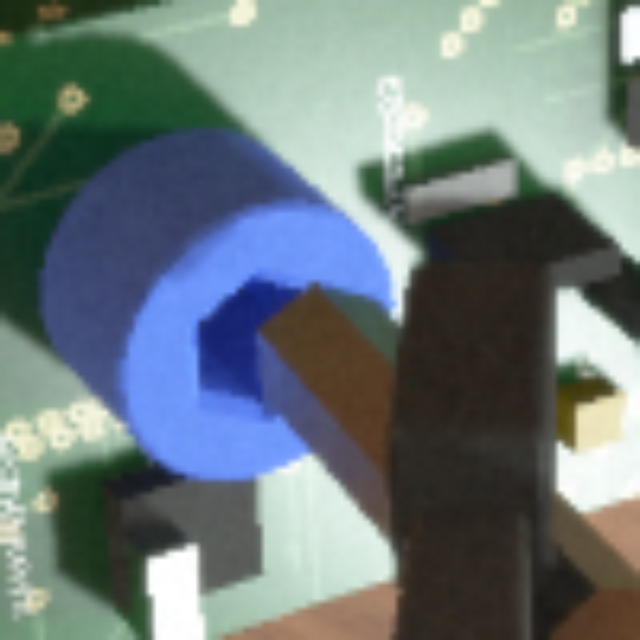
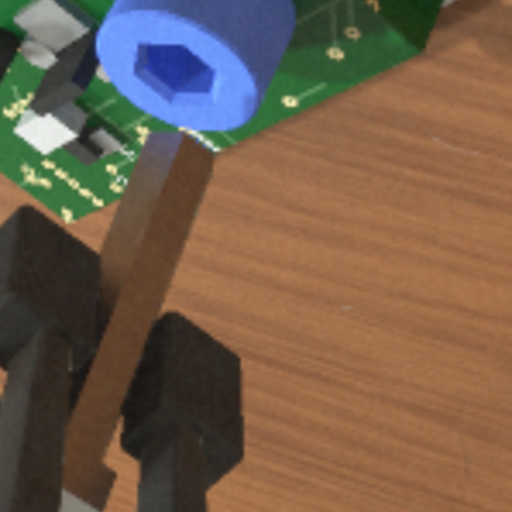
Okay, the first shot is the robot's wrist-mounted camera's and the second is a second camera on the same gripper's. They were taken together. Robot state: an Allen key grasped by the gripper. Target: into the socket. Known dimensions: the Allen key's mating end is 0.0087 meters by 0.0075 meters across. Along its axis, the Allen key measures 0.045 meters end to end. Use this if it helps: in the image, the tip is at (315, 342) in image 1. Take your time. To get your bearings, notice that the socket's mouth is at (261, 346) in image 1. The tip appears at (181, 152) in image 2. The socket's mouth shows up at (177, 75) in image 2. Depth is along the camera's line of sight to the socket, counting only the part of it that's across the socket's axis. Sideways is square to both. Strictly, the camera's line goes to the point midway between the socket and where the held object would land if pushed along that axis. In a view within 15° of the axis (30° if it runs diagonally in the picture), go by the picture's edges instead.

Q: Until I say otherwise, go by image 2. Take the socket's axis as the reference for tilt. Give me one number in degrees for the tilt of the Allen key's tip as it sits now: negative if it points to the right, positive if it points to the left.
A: +3°

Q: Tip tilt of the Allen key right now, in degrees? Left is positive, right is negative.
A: +3°

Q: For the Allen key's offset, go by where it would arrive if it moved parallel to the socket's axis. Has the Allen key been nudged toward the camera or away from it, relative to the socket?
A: Away from it

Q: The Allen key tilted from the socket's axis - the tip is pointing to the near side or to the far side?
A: Far side

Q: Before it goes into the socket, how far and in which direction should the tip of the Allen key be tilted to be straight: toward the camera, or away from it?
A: 4° toward the camera

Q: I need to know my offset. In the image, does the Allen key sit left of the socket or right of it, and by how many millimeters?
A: Right of it, 3.9 mm
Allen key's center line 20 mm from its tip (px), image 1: (462, 505)
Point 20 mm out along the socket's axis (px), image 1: (422, 503)
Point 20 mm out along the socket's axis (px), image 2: (105, 221)
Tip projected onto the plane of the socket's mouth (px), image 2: (206, 98)
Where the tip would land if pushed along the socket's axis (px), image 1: (257, 287)
